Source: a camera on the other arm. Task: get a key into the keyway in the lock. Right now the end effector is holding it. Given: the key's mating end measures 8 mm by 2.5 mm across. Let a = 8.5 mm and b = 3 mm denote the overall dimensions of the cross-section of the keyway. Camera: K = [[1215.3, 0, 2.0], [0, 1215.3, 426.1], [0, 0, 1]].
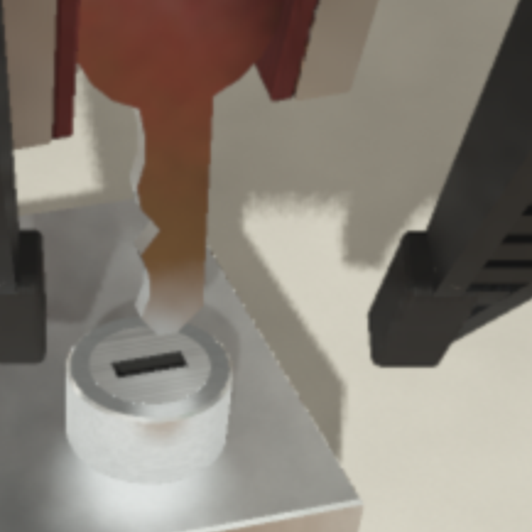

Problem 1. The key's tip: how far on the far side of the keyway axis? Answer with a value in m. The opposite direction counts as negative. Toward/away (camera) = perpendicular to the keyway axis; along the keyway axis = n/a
0.0025

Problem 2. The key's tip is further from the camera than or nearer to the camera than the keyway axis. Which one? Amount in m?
0.0025 m further

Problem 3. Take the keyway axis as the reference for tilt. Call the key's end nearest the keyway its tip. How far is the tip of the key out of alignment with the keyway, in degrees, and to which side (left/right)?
2 degrees, right

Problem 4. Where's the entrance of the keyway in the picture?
(149, 364)

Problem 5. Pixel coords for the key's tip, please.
(165, 326)

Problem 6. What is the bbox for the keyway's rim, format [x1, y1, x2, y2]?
[110, 350, 188, 378]

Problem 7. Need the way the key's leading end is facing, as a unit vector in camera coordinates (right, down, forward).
[0.07, 0.73, 0.68]

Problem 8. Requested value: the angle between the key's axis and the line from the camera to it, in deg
51

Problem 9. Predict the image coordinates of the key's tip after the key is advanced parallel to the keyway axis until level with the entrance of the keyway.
(163, 351)

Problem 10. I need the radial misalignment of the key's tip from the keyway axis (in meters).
0.0029

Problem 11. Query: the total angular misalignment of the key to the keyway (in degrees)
2
